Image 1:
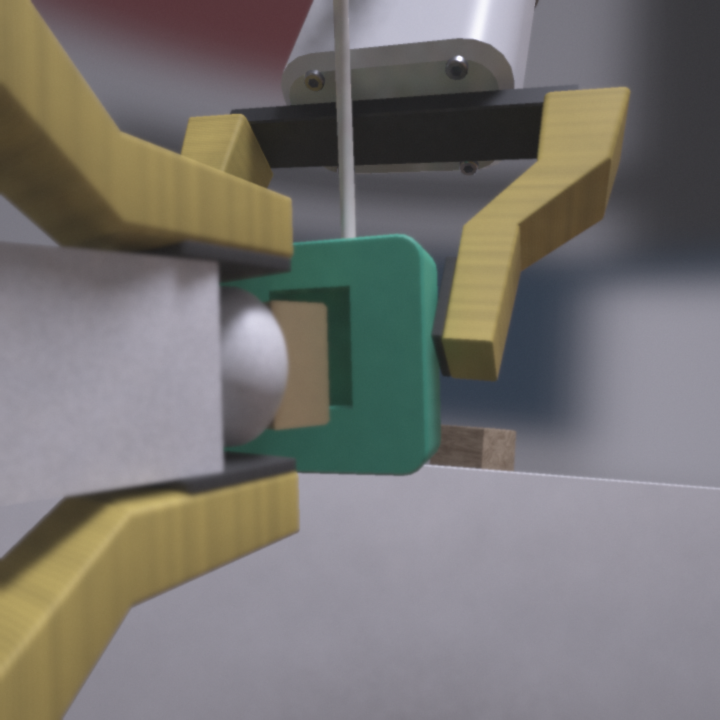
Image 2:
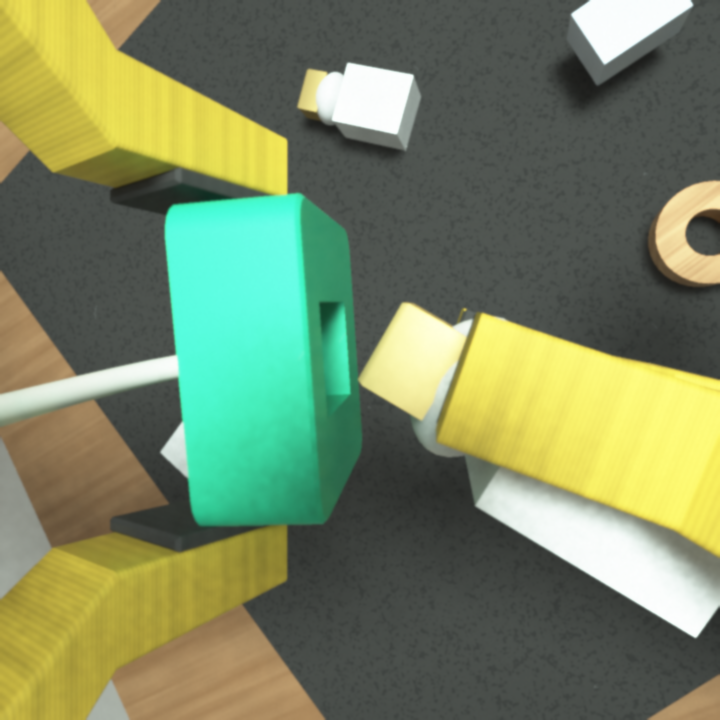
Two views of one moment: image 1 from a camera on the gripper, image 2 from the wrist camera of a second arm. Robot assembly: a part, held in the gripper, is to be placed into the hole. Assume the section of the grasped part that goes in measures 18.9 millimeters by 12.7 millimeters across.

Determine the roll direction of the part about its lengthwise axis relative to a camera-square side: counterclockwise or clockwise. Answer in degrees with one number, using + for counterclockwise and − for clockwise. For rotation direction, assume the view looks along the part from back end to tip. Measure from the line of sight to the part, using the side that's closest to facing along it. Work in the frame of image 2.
+5
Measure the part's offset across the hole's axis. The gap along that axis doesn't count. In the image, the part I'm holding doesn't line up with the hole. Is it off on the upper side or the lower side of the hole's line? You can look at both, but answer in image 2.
upper
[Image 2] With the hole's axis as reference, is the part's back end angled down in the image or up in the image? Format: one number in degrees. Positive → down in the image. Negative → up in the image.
+34
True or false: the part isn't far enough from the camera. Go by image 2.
False
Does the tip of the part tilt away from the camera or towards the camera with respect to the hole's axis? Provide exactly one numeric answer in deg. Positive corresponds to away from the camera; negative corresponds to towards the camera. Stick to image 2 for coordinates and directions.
-3
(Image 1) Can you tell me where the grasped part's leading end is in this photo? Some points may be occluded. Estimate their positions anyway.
(305, 364)
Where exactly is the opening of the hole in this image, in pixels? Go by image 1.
(310, 348)
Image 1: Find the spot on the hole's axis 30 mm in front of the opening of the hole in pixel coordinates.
(228, 344)
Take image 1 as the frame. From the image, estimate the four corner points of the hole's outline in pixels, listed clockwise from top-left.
(268, 290), (349, 285), (352, 408), (271, 409)
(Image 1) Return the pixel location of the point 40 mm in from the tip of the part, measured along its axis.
(36, 371)
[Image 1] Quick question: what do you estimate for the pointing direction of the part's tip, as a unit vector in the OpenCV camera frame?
[0.76, -0.02, 0.65]
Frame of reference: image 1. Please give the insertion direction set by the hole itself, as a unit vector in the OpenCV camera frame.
[0.27, 0.00, 0.96]
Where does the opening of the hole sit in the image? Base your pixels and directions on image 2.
(336, 353)
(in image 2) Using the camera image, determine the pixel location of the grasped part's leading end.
(385, 337)
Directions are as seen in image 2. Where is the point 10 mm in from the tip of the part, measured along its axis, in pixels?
(442, 371)
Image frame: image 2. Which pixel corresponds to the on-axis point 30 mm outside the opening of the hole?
(545, 341)
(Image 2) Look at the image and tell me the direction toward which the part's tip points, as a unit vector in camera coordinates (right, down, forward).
[-0.86, -0.51, 0.06]
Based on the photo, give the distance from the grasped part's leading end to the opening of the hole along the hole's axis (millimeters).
7 mm
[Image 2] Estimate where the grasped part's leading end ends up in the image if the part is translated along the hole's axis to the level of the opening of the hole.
(338, 340)
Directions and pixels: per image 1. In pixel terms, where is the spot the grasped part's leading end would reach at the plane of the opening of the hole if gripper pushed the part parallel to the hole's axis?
(319, 363)
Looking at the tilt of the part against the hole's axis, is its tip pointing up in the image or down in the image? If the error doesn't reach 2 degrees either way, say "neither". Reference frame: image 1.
neither
